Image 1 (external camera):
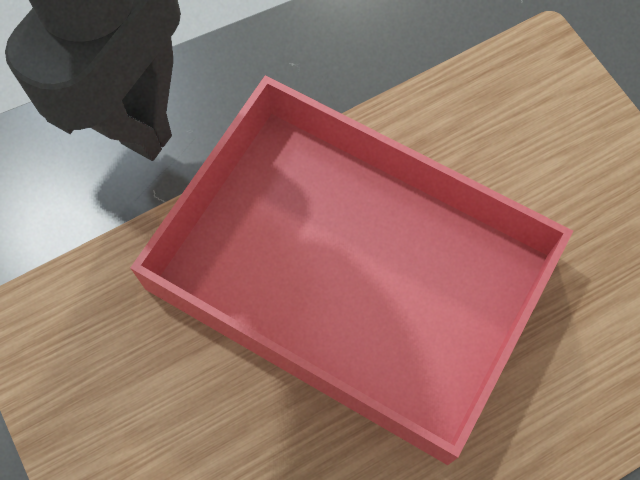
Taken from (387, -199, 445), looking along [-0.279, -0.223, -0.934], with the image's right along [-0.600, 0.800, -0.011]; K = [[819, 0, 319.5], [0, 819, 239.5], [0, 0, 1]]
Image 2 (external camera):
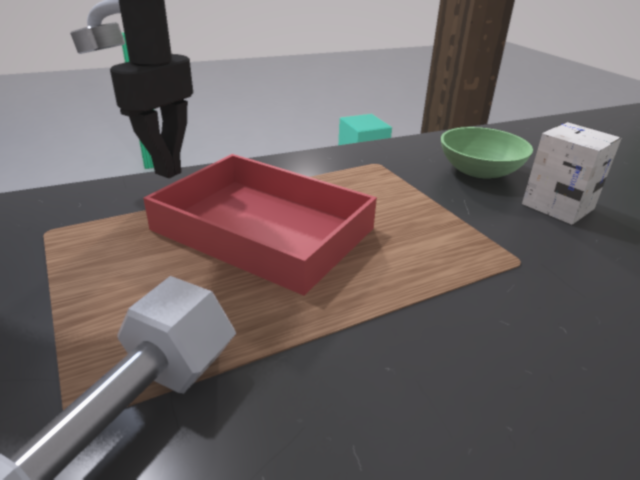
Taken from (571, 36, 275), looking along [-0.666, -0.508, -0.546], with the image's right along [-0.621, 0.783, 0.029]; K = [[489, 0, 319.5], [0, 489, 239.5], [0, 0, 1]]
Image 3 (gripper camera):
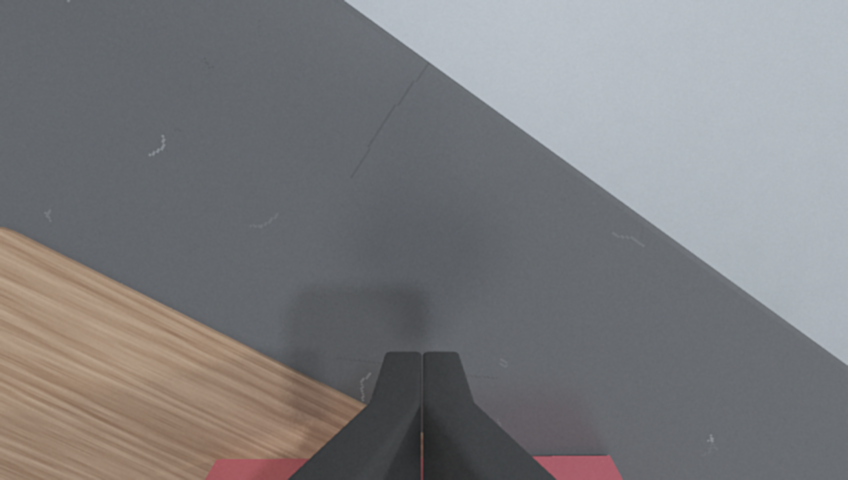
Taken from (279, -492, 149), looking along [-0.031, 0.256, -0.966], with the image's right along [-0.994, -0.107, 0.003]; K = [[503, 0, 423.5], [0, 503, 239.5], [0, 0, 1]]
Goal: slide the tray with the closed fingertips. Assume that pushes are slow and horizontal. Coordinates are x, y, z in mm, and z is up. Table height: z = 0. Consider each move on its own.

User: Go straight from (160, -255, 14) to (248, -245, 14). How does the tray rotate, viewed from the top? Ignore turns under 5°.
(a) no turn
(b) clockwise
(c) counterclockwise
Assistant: b

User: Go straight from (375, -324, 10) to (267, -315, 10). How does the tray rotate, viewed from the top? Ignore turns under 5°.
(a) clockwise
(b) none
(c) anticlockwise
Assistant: a

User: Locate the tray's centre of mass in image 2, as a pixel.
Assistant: (262, 219)

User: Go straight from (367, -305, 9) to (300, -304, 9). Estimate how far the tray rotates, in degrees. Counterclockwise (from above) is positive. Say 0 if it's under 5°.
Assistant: -8

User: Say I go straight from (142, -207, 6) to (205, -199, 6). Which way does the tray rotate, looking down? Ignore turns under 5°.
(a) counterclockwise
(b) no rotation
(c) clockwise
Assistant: c

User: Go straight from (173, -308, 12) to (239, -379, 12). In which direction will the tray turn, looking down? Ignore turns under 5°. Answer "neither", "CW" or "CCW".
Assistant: CCW

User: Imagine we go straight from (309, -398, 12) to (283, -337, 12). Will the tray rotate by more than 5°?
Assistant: No.

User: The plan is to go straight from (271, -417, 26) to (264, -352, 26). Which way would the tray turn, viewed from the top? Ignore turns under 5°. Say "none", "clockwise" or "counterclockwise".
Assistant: none

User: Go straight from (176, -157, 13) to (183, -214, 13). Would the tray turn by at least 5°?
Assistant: Yes

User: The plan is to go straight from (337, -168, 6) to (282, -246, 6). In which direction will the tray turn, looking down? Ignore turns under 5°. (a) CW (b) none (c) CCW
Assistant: c

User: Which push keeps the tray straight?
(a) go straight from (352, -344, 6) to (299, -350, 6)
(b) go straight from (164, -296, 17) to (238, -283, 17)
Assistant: (b)

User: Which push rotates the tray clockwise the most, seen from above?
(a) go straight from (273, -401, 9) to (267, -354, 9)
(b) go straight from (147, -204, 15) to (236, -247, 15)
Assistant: (b)
